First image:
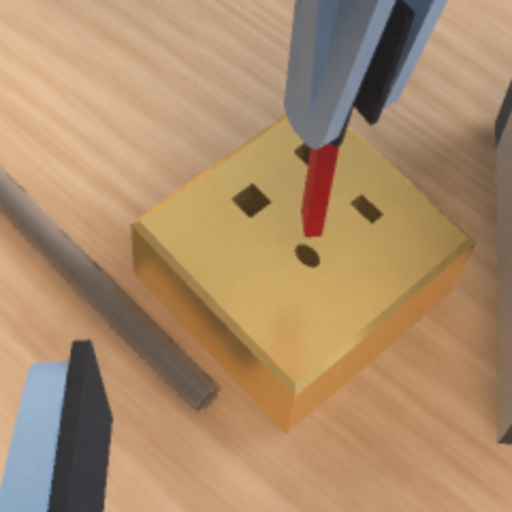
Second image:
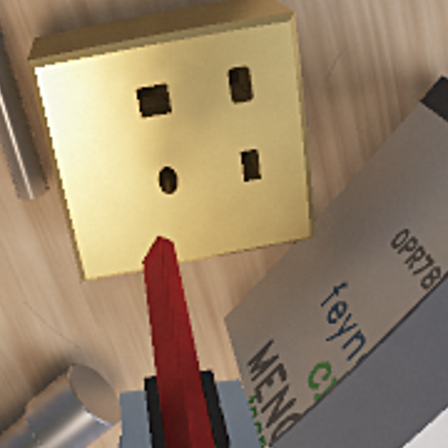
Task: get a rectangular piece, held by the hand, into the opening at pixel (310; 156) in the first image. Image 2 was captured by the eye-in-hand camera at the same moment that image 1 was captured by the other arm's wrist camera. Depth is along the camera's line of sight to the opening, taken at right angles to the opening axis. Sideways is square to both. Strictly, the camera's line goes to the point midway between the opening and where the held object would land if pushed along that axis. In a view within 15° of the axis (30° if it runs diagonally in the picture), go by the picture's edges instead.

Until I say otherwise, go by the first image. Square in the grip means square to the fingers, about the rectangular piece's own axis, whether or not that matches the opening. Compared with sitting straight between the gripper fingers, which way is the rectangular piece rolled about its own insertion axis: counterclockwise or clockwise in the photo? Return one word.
clockwise

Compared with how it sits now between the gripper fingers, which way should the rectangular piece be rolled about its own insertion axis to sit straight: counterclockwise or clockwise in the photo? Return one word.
counterclockwise

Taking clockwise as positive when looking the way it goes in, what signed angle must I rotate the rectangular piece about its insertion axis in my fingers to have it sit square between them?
-32°

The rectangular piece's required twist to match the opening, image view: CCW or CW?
CCW

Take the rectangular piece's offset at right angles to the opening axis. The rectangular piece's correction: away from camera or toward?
Away from the camera.
